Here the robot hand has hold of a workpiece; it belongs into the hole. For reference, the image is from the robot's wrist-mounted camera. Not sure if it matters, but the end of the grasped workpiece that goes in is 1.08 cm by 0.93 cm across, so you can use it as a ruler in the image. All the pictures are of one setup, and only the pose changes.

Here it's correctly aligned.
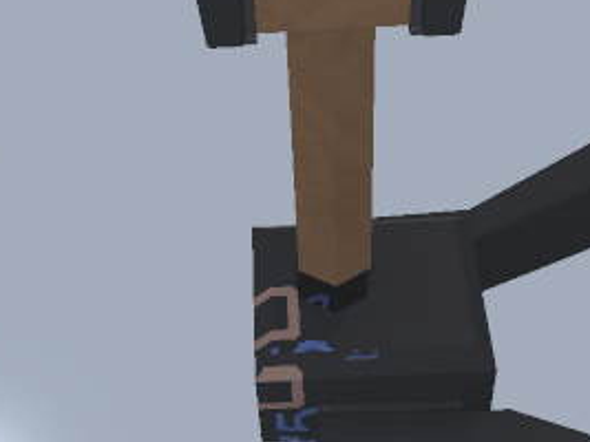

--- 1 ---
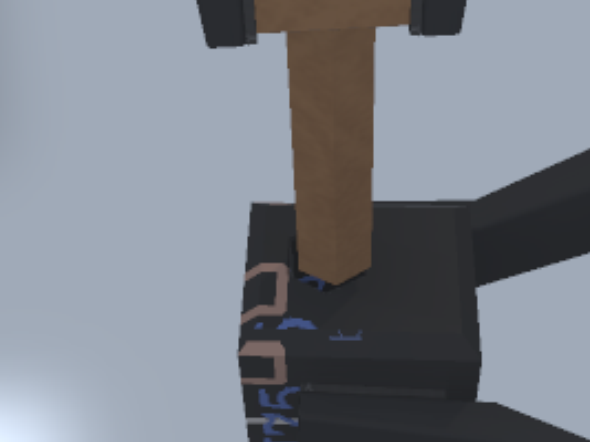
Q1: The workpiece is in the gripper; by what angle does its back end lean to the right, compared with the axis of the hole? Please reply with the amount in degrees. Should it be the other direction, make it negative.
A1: 0.0
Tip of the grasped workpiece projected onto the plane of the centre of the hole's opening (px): (333, 263)
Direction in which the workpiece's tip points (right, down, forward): [0.06, 0.71, 0.70]

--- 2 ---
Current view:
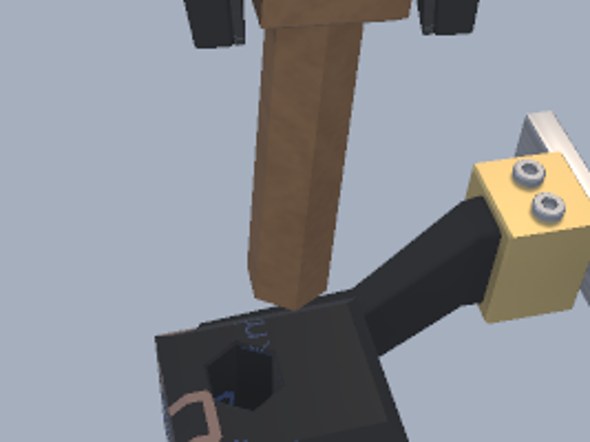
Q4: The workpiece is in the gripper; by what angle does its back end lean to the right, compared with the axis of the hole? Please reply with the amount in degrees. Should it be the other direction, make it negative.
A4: 3.6
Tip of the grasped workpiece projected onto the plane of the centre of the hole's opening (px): (285, 367)
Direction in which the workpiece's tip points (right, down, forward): [-0.05, 0.78, 0.63]
